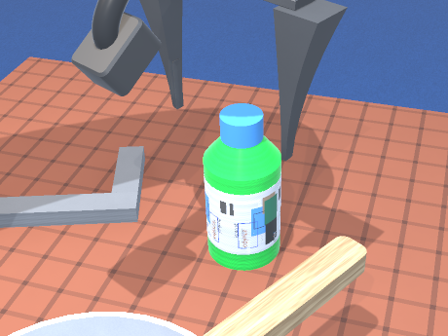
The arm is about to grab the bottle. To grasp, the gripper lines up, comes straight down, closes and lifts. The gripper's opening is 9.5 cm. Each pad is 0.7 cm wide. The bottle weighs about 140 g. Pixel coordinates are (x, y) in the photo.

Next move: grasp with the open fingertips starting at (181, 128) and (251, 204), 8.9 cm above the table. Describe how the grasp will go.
The fingers miss it, and close on air.
